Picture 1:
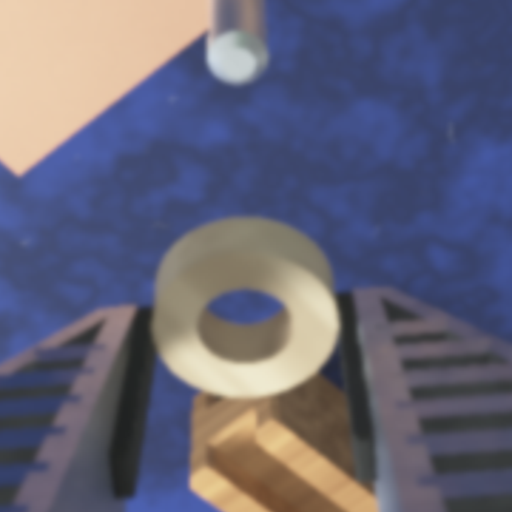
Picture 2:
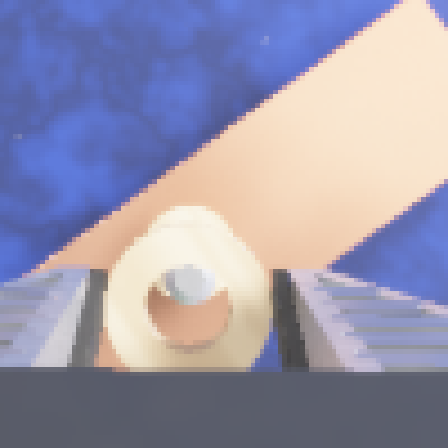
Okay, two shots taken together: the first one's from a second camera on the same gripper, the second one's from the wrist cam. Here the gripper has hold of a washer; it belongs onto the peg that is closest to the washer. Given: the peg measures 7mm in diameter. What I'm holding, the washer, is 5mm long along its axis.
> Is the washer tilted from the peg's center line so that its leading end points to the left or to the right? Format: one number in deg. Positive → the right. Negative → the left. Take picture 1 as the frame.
0
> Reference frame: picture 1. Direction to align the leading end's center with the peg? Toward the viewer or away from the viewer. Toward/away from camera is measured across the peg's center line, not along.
Toward
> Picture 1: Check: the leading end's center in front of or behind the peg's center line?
Behind
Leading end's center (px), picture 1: x=244, y=287
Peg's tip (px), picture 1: x=238, y=63
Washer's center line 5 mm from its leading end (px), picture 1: x=245, y=324
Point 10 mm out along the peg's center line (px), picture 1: x=238, y=109
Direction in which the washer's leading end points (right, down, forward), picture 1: [-0.02, -0.47, 0.88]
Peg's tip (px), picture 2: x=189, y=279
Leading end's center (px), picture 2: x=188, y=302
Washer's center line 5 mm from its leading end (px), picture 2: x=188, y=308
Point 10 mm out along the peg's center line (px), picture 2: x=189, y=288
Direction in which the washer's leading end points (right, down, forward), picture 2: [0.05, 0.00, 1.00]
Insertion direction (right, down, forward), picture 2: [0.05, 0.00, 1.00]
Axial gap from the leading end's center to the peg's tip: 38.2 mm
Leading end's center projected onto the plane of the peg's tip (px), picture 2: x=188, y=267
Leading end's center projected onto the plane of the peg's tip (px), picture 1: x=241, y=76
